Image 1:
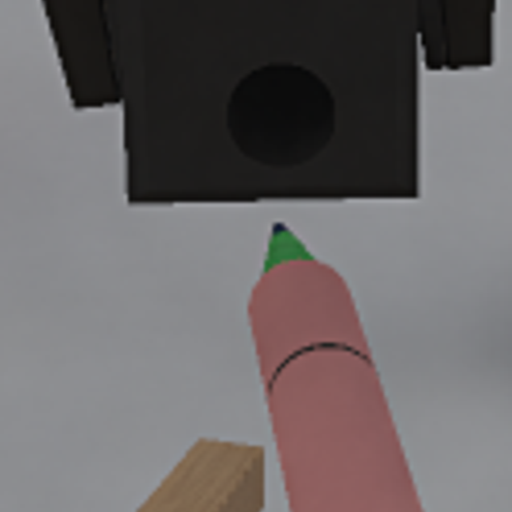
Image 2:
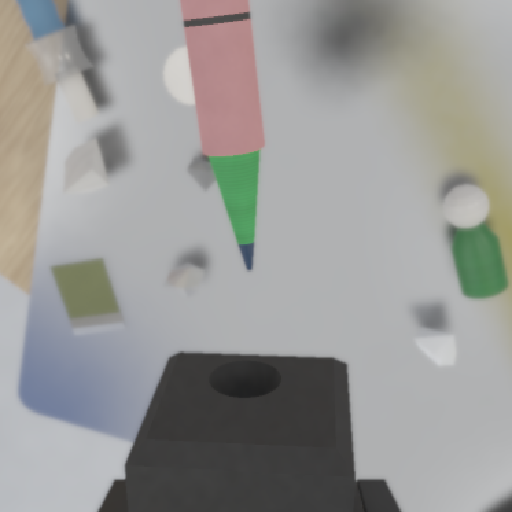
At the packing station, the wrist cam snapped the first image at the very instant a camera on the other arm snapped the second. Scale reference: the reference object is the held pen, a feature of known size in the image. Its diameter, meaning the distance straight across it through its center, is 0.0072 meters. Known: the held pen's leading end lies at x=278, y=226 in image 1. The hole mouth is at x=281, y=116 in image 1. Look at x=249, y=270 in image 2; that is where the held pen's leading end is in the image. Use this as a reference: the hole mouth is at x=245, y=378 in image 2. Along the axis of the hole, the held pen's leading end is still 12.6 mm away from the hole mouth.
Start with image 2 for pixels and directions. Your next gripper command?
Tilt the held pen's tail end 6 degrees right, pivoting on its leading end. Move the held pen 0.7 mm left and 4.4 mm to the near side. Then slide it straight in.
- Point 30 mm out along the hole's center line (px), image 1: x=278, y=263
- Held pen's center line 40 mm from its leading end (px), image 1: x=349, y=486
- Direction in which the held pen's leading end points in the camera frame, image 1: [-0.19, -0.30, 0.93]
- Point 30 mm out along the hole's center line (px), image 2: x=241, y=132
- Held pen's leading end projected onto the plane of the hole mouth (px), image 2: x=250, y=360
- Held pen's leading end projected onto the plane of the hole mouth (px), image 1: x=279, y=167
